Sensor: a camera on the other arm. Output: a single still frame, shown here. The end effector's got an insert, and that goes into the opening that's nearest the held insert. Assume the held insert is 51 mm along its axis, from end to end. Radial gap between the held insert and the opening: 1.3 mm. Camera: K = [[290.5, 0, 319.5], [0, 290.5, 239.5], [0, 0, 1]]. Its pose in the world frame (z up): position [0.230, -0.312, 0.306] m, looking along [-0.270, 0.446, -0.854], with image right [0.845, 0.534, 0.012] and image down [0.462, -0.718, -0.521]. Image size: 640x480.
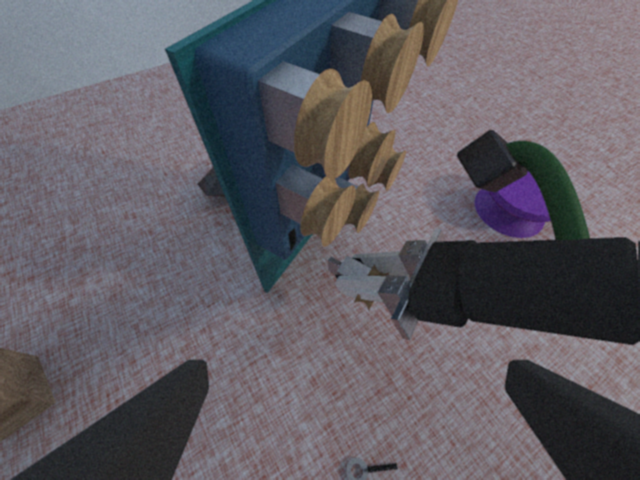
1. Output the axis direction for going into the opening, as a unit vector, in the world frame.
[-1.00, 0.00, 0.00]

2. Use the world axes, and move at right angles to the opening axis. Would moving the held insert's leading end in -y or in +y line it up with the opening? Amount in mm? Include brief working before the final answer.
Move down in the image ≈ -2.4 mm, along [0.00, -0.91, -0.42]
Move away from the camera ≈ -42.0 mm, along [0.00, 0.42, -0.91]
y: -2.4 × -0.91 + -42.0 × 0.42 = -15.5 mm
Answer: -y, 15.5 mm

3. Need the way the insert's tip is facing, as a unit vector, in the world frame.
[-1.00, 0.00, 0.00]

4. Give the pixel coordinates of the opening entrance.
(292, 239)

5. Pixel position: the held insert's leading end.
(329, 263)

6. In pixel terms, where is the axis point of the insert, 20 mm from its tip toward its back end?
(348, 273)

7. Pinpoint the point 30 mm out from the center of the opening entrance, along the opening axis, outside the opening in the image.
(324, 256)

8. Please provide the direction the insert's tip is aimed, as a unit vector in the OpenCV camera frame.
[-0.85, -0.46, 0.27]

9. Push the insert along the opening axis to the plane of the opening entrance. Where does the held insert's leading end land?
(304, 249)
